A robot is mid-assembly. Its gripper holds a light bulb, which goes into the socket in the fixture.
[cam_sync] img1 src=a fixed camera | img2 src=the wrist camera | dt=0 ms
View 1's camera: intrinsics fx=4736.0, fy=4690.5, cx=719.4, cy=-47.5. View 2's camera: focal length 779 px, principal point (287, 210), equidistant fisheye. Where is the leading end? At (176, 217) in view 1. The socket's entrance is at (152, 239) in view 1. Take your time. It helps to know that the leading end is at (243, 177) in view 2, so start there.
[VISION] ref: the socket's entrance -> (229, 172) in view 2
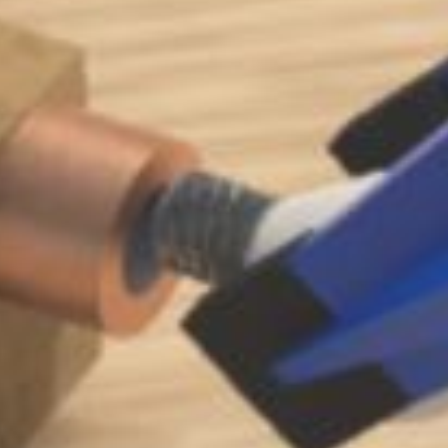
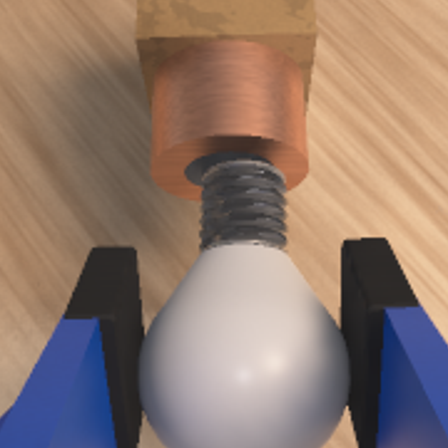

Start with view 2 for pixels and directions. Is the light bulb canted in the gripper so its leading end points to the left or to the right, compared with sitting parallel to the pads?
Right
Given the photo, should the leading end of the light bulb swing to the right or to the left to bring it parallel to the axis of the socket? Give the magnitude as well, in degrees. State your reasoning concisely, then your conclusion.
Leading end at (243, 177)
30 mm back along its center line: (243, 361)
If it were straight, that would be at (250, 361)
The difference has a component of 7.0 px to the left
At about 6.79 px/mm, that's 7.0 / 6.79 = 1.0 mm
Its back end leans asin(1.0 / 30) = 2° that way, so its leading end points to the right
So: Left, 2°
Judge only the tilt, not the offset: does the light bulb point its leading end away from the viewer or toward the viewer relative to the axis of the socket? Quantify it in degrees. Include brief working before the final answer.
Leading end at (243, 177)
30 mm back along its center line: (243, 361)
If it were straight, that would be at (250, 361)
The difference has a component of 0.1 px away from the viewer
At about 1.37 px/mm, that's 0.1 / 1.37 = 0.1 mm
Its back end leans asin(0.1 / 30) = 0° that way
So: 0°
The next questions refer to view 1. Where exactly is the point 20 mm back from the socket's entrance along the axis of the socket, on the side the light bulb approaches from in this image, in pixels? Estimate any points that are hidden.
(294, 285)
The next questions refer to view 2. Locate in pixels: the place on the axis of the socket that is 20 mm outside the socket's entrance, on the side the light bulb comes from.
(233, 287)
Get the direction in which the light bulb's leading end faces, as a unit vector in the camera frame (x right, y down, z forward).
[-0.02, -0.92, 0.39]
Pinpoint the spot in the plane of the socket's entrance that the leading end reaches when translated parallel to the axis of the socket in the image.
(243, 164)
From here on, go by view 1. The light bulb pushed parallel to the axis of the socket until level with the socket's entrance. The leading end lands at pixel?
(160, 212)
